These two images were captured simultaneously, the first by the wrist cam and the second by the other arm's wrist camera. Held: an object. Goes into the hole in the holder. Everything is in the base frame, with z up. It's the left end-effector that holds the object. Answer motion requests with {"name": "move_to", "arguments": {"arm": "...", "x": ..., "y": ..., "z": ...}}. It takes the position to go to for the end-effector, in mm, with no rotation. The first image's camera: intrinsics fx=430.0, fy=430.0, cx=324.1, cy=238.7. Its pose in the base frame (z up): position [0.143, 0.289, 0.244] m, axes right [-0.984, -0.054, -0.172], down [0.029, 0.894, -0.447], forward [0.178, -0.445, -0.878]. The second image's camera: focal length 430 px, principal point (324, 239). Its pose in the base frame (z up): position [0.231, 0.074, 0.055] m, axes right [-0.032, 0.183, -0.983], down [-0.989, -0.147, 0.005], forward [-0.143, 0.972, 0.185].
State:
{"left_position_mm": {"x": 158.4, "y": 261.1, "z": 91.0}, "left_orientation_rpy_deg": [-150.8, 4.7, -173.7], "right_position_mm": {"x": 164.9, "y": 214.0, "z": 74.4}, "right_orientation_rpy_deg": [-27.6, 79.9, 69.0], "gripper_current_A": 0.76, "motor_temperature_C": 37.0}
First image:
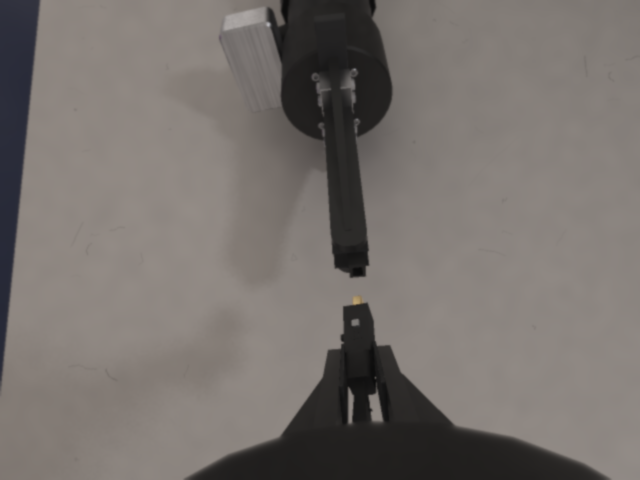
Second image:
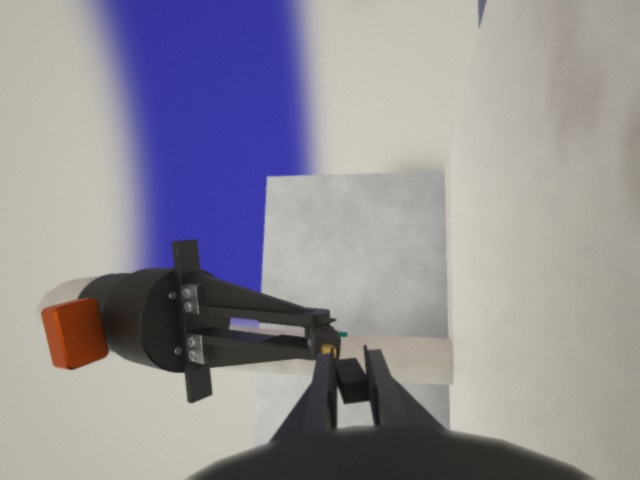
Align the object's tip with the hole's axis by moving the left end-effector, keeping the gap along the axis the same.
{"name": "move_to", "arguments": {"arm": "left", "x": 157.6, "y": 262.1, "z": 87.4}}
